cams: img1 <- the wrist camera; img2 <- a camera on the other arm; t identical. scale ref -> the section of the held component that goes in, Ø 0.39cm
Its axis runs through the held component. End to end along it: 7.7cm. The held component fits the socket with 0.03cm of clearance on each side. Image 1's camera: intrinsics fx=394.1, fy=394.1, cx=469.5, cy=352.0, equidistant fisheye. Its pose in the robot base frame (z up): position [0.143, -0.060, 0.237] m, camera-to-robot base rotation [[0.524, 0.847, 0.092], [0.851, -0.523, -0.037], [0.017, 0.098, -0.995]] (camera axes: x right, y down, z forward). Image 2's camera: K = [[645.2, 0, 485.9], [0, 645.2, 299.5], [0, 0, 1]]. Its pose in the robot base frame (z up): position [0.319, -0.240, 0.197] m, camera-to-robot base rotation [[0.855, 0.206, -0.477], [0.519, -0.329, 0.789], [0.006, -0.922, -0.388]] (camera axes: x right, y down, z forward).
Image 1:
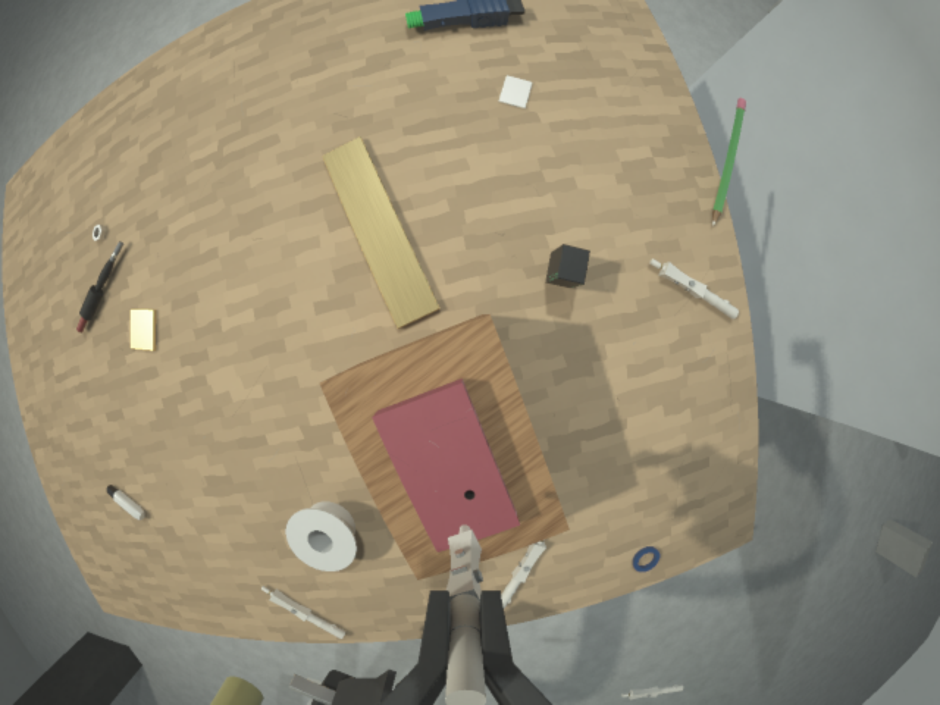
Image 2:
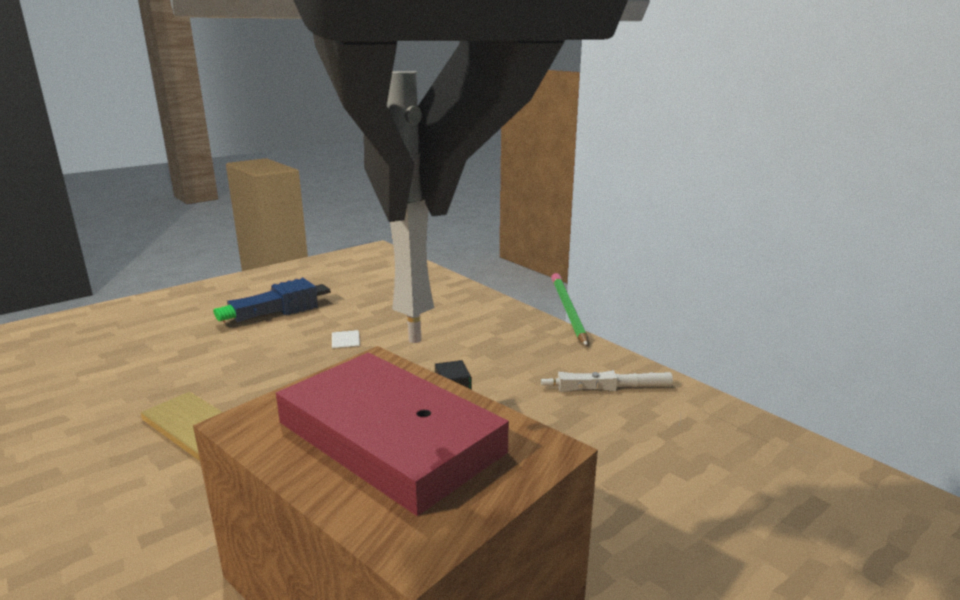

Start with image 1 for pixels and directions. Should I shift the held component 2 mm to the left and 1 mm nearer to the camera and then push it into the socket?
Not yet. That move goes the wrong way. Shift the held component 2 mm to the right and 1 mm nearer to the camera. Then push it straight in.
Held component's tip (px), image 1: (464,529)
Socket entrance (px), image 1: (469,495)
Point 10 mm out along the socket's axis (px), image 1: (470,505)
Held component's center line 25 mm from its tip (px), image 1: (464,567)
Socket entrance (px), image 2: (423,413)
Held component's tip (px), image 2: (415,340)
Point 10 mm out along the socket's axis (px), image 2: (422,386)
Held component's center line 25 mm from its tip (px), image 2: (411,262)
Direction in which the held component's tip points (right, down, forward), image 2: [0.01, 0.93, 0.37]
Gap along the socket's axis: 27 mm
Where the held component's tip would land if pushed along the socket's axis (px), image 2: (418,416)
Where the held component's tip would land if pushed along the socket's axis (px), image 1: (464,496)

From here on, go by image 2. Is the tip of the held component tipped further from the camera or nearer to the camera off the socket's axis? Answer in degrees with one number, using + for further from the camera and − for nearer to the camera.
-1

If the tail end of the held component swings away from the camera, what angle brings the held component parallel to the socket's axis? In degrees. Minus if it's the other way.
-1
